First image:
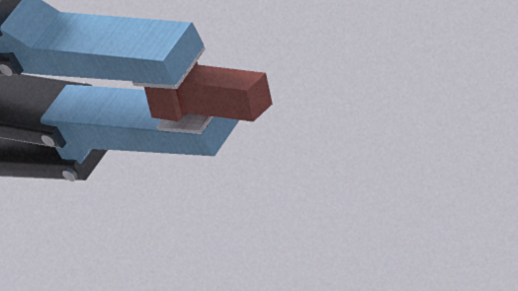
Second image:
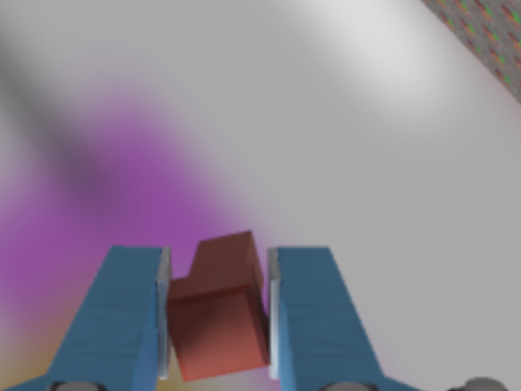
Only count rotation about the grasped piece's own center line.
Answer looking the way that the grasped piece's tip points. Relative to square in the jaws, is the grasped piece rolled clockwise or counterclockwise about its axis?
Counterclockwise
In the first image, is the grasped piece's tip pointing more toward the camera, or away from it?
Toward
